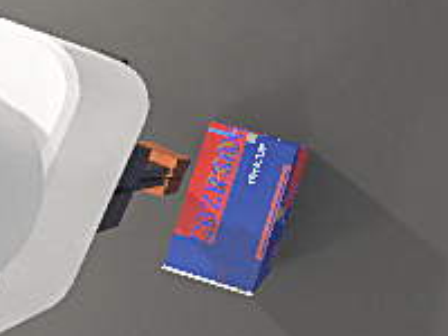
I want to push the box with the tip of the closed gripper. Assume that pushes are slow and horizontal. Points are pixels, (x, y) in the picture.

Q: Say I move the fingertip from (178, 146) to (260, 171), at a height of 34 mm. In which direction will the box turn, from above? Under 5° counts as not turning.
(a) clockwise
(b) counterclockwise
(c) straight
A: a
